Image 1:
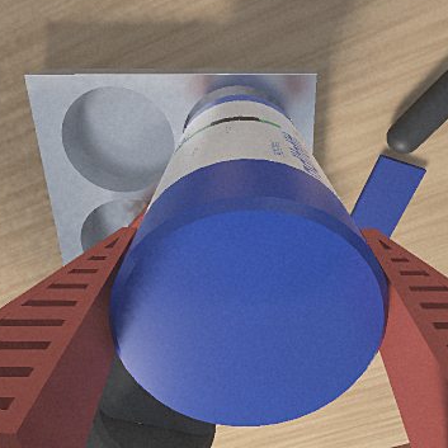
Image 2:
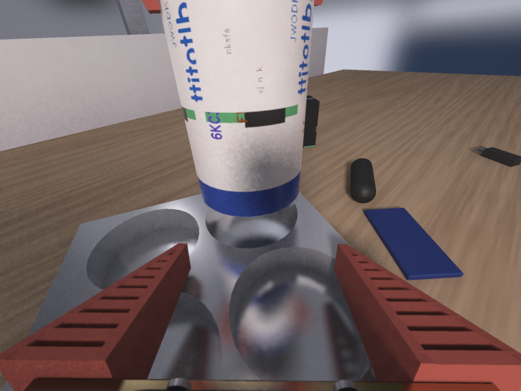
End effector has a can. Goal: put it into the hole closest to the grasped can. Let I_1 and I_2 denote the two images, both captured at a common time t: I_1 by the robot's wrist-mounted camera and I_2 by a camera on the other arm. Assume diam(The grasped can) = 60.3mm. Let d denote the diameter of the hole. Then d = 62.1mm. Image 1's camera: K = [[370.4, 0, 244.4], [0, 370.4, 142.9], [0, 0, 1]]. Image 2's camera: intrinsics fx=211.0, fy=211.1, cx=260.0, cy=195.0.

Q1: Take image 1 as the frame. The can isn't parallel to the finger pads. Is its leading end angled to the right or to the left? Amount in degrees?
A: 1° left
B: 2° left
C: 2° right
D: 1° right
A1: B
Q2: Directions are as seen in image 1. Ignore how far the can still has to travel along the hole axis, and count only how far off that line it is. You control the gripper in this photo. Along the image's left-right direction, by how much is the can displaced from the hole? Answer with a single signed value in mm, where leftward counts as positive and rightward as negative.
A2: -1.3 mm
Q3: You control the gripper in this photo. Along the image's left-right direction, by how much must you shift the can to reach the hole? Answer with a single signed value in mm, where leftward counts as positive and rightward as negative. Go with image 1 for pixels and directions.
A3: +1.3 mm
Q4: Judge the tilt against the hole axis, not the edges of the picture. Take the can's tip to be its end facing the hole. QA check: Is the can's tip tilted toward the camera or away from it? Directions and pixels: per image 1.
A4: The tip is tilted 2° away from the camera.
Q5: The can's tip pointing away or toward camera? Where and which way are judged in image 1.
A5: away
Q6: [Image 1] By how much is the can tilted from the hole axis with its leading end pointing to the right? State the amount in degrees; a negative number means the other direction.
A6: -2
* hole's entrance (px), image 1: (238, 141)
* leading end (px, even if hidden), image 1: (240, 153)
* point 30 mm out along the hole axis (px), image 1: (237, 162)
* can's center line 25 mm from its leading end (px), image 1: (241, 171)
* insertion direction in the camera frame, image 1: [0.01, -0.34, 0.94]
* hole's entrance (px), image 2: (251, 212)
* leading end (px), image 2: (250, 189)
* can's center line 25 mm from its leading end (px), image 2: (248, 151)
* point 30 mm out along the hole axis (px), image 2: (247, 173)
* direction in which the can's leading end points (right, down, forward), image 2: [0.03, 0.83, 0.55]
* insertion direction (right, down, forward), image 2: [0.06, 0.80, 0.59]
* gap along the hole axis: 18.4 mm
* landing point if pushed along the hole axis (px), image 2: (253, 211)
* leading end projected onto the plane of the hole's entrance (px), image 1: (241, 141)
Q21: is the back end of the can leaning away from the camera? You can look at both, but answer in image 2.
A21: yes
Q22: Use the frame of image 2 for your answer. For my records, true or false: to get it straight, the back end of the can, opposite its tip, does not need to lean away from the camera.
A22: True
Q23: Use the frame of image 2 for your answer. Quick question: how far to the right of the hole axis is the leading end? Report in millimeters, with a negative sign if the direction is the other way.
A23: 1.2
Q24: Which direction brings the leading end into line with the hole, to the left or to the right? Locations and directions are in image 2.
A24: left
